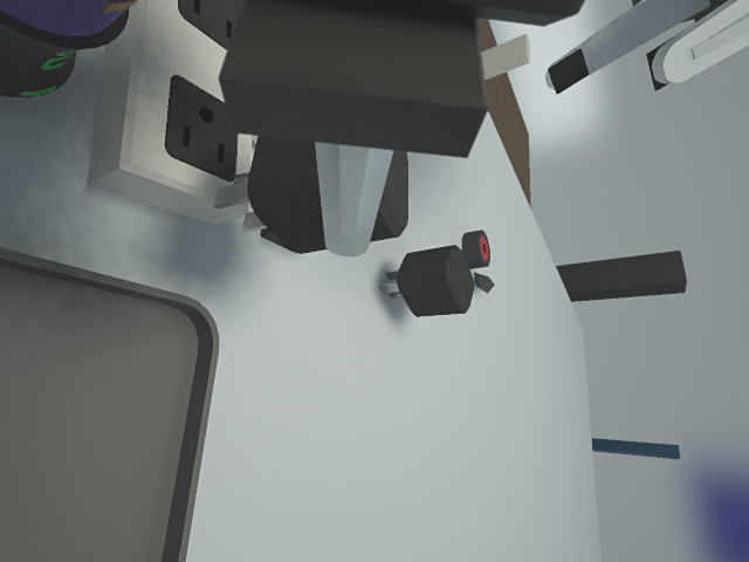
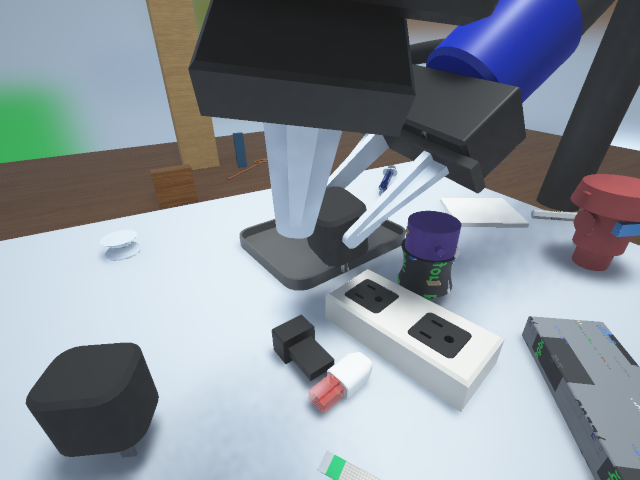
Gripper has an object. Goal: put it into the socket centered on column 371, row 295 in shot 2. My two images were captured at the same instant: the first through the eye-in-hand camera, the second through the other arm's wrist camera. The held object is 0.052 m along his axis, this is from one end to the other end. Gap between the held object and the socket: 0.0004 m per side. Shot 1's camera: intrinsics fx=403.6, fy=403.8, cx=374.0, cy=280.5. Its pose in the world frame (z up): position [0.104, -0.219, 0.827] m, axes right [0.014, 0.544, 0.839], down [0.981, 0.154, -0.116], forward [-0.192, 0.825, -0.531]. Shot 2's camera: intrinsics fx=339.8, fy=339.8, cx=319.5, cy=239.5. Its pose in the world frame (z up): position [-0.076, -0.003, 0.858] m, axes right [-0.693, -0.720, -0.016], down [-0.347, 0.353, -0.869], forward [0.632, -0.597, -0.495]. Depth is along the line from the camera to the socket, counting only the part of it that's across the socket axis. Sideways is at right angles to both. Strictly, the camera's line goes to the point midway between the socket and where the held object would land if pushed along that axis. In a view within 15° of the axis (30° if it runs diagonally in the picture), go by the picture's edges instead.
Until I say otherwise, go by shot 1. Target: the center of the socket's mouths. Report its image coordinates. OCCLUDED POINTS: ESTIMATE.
(205, 130)

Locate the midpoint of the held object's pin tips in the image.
(234, 198)

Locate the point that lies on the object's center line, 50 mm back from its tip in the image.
(388, 160)

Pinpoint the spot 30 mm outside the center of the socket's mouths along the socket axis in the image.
(269, 98)

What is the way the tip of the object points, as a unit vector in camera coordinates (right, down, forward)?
[-0.93, 0.13, 0.34]

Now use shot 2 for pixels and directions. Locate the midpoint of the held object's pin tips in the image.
(340, 265)

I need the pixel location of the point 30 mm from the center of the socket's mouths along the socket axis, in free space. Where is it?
(374, 256)

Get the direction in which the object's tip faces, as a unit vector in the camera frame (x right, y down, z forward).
[0.13, 0.76, 0.64]

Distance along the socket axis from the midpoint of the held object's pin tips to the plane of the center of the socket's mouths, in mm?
12.7 mm

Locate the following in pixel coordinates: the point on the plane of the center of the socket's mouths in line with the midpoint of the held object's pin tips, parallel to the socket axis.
(340, 280)

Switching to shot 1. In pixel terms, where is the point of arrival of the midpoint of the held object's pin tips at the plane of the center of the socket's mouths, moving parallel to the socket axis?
(208, 206)

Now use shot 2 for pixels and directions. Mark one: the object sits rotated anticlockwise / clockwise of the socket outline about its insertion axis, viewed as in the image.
clockwise

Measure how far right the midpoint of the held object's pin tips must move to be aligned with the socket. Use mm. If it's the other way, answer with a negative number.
21.6

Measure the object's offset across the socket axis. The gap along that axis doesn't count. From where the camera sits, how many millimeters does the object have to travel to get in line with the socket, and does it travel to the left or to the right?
21.6 mm, to the right

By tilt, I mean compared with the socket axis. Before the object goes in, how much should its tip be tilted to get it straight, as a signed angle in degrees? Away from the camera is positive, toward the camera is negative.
-11.0°

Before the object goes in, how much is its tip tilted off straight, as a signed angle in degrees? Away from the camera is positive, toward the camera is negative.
+11.0°

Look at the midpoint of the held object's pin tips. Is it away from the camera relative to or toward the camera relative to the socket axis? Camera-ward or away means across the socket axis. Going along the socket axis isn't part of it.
away

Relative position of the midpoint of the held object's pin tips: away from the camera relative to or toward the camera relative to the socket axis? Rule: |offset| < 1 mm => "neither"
away

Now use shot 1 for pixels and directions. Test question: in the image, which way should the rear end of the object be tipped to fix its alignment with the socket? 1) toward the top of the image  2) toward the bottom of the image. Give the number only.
1

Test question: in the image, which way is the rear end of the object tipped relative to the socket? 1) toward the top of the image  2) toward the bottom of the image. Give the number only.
2

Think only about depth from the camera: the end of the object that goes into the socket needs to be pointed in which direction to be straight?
Away from the camera

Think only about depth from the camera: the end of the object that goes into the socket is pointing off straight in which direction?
Toward the camera
